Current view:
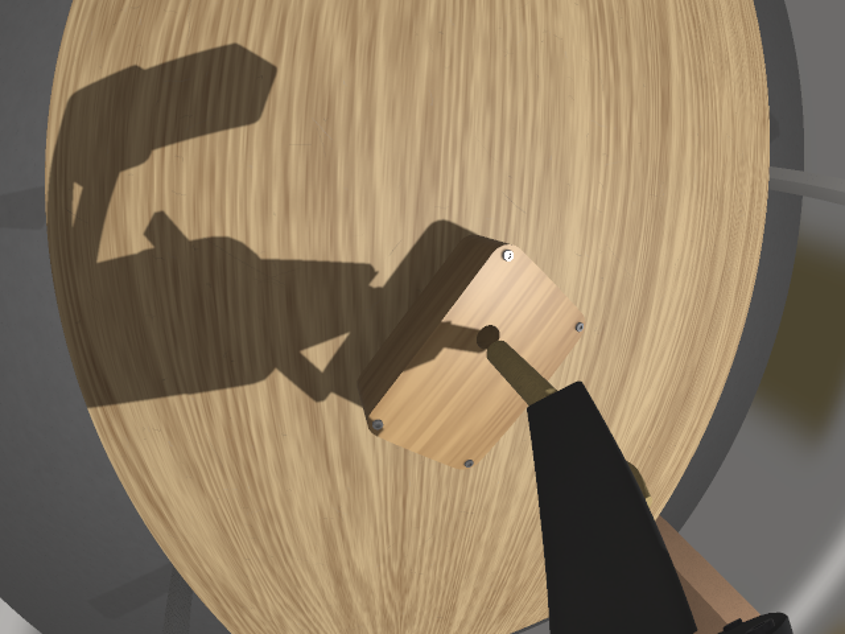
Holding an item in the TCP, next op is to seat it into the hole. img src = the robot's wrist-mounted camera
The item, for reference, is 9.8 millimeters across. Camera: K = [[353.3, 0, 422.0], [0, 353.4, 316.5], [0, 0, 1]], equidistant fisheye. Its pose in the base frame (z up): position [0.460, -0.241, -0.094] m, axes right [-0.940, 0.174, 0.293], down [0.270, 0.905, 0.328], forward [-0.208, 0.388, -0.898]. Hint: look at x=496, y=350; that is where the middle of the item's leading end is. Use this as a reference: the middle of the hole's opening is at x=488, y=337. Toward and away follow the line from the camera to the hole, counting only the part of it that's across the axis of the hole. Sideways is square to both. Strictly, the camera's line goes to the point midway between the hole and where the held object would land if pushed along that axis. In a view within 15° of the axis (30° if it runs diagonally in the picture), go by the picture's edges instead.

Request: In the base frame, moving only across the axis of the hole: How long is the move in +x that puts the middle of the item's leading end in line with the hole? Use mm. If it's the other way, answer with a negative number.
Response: 0

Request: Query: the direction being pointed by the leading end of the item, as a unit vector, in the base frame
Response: [-0.04, -0.03, -1.00]

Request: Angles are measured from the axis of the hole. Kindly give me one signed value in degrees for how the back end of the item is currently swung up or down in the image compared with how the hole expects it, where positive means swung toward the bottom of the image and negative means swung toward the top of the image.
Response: +3°

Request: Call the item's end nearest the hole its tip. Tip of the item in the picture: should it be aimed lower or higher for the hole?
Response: lower

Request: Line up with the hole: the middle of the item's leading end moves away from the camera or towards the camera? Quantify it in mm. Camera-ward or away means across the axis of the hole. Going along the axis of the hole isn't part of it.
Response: 2 mm towards

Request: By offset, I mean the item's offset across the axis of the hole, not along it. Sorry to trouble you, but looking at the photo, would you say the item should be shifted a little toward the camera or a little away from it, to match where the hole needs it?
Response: toward

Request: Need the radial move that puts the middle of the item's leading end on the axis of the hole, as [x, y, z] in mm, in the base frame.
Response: [0.0, -3.0, 0.0]

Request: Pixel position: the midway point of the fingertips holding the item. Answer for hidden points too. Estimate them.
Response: x=562, y=408

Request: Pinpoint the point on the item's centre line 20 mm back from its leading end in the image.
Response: x=521, y=376

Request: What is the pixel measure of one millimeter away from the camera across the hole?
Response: 2.0

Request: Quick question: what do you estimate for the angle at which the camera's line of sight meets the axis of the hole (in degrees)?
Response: 36

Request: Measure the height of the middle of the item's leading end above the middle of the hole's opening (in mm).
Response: 7

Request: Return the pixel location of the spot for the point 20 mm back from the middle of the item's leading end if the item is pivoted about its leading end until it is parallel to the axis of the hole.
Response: x=523, y=374

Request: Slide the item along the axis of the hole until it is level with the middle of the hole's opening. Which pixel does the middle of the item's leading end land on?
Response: x=488, y=343
